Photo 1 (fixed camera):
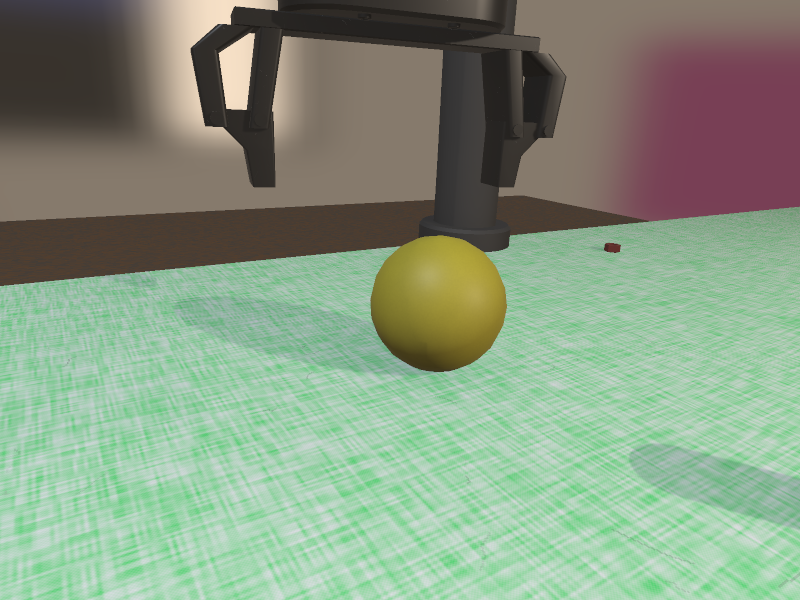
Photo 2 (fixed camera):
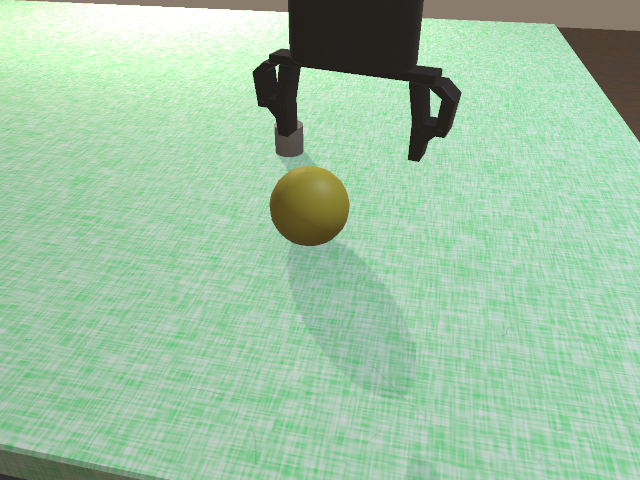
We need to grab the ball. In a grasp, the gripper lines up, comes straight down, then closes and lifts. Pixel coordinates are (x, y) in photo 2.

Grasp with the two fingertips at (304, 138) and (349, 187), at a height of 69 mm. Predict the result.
The fingers miss it, and close on air.
